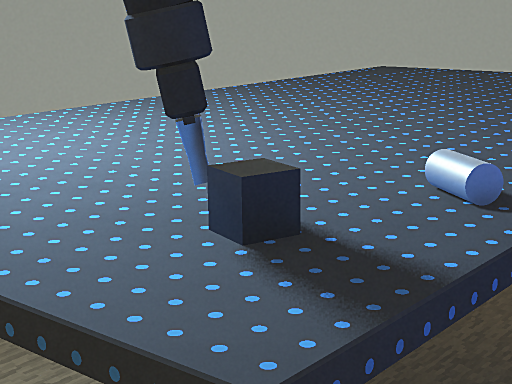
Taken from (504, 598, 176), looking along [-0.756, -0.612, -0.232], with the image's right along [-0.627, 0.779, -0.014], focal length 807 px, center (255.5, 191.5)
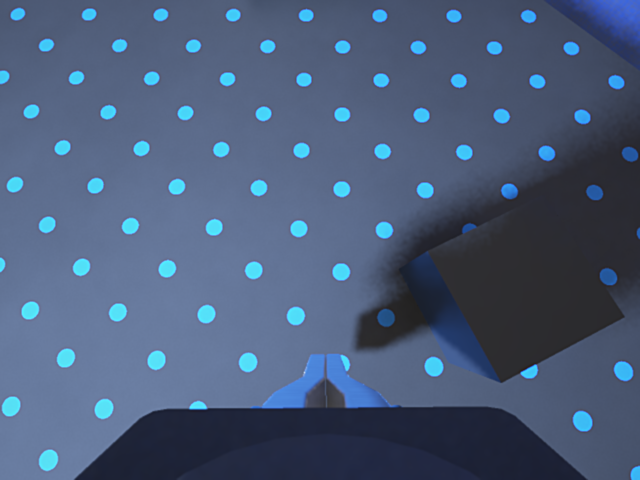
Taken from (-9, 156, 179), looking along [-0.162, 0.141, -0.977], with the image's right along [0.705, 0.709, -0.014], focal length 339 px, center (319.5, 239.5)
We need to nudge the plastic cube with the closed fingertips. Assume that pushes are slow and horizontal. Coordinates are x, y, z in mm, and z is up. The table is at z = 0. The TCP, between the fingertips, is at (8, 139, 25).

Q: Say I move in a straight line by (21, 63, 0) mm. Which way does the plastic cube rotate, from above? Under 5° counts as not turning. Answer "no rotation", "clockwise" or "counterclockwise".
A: no rotation
